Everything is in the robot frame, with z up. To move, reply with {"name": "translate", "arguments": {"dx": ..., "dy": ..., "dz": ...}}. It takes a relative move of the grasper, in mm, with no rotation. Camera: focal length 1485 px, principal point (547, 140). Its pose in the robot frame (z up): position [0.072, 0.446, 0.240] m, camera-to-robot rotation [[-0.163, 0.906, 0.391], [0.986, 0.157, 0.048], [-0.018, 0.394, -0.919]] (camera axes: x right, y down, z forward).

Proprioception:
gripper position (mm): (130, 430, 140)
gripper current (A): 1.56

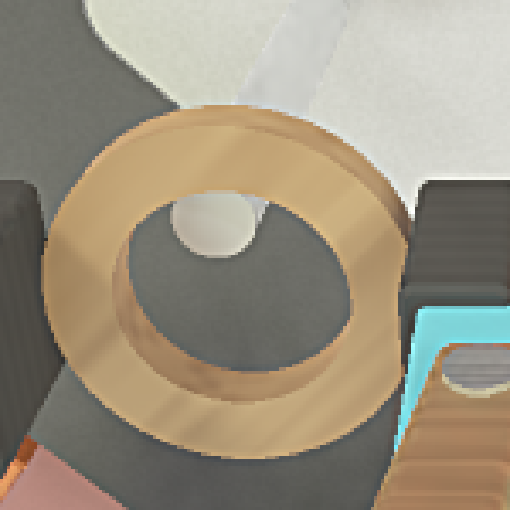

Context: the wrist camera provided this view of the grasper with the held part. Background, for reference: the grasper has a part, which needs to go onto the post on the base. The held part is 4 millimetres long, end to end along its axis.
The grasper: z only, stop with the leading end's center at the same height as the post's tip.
{"name": "translate", "arguments": {"dx": 0, "dy": 0, "dz": -6}}

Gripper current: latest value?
1.56 A
